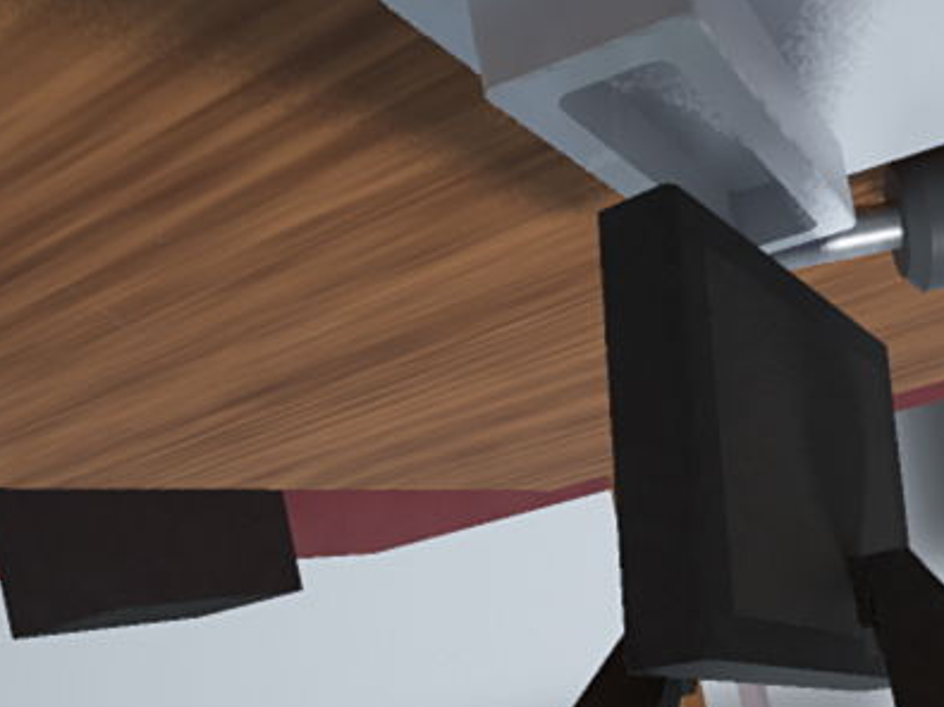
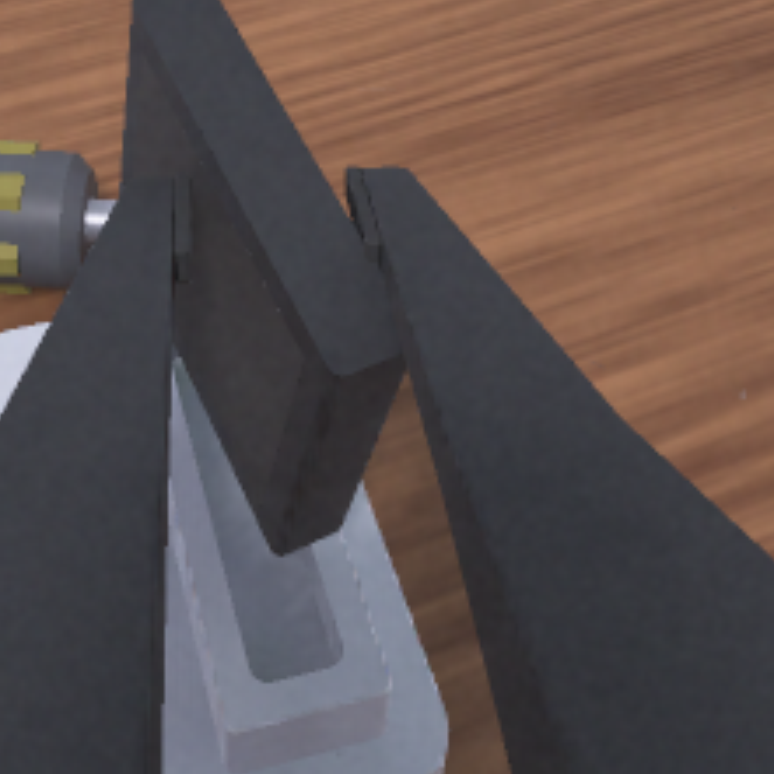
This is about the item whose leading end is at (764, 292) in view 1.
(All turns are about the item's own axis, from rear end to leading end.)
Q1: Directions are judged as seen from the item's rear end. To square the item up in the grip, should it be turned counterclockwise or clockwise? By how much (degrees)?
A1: clockwise, 23 degrees
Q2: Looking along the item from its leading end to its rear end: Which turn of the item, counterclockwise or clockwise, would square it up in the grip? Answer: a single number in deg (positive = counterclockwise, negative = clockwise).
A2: 23
